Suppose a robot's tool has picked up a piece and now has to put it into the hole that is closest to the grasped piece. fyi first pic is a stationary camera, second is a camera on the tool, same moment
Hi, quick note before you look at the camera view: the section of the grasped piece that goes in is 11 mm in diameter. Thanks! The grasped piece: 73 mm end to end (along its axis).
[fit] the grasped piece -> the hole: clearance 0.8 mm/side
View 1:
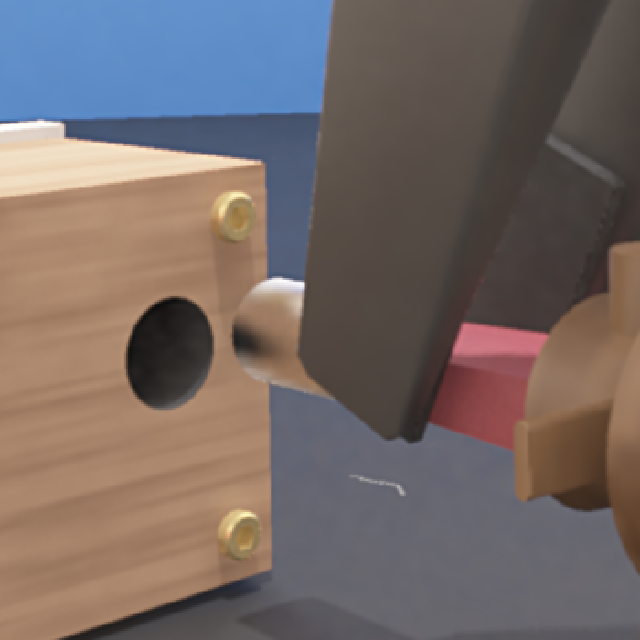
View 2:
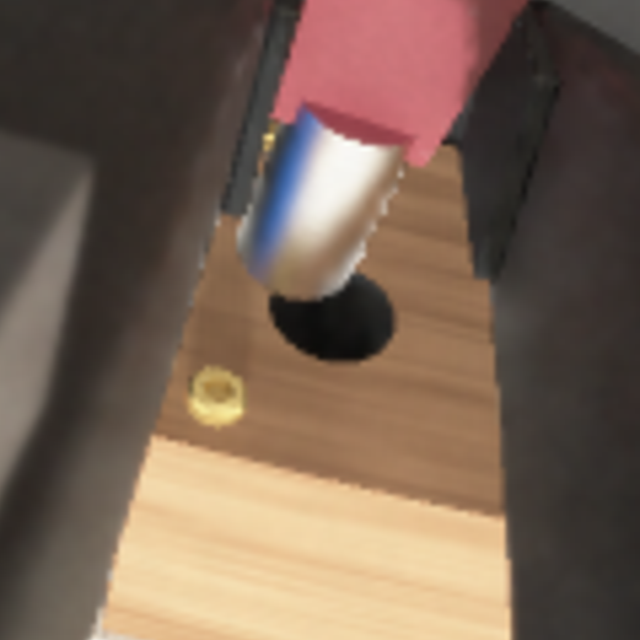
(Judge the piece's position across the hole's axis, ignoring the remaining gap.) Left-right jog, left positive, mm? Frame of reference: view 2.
-5.2 mm

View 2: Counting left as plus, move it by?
-5.2 mm

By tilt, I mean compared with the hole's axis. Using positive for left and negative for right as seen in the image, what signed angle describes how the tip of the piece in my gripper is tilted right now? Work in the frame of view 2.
5°

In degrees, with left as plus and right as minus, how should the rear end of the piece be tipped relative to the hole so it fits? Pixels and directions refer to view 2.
+5°

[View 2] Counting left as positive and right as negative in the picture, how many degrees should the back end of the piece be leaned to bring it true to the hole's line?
5°

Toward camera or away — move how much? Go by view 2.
3.7 mm away from the camera.

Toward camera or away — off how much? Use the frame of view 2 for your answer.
3.7 mm toward the camera.

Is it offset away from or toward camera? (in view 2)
Toward
